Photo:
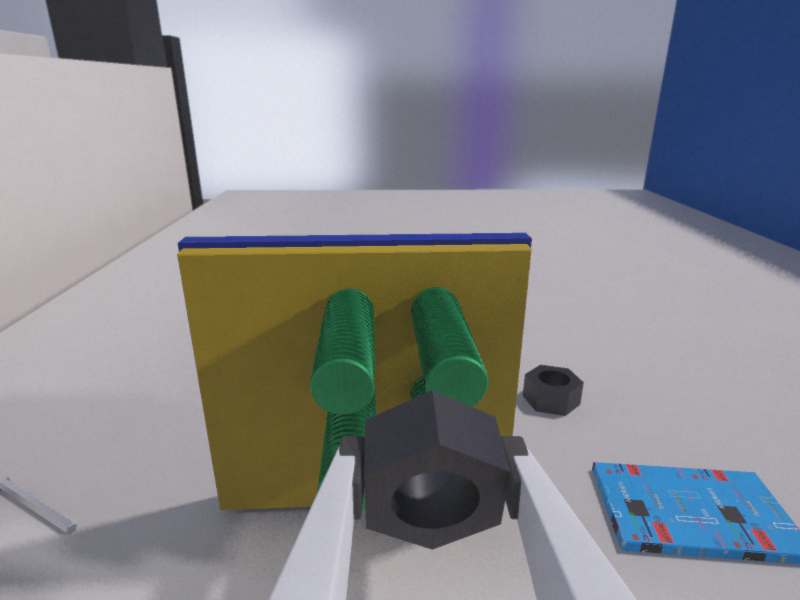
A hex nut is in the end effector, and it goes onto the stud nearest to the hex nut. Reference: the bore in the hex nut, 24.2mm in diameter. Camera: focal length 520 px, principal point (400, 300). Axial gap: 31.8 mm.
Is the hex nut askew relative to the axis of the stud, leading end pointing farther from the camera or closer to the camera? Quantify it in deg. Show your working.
If it were straight, the hex nut would be seen about 38° from end-on
It's seen about 48° from end-on
Its tail end leans 48 - 38 = 10° farther from the camera, so its leading end points closer to the camera
=> Closer, 10°
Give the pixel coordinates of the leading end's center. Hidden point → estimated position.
(429, 444)
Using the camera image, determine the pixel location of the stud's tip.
(457, 385)
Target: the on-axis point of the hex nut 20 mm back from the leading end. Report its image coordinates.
(435, 500)
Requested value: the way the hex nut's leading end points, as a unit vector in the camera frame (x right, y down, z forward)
[-0.04, -0.53, 0.85]
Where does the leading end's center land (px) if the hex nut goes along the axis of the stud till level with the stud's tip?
(419, 388)
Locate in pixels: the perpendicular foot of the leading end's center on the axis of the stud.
(473, 440)
